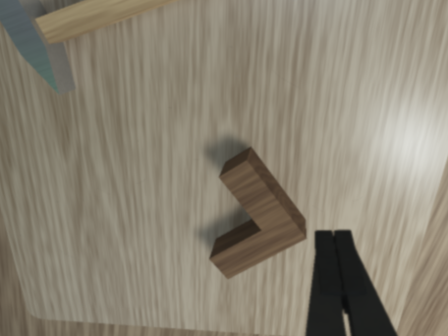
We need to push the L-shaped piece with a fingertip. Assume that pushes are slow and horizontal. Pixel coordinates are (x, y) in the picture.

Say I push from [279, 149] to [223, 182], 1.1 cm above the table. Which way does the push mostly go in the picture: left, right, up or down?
left

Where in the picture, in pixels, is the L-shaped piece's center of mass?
[257, 218]

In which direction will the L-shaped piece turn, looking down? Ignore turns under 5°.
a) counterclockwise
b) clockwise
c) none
a
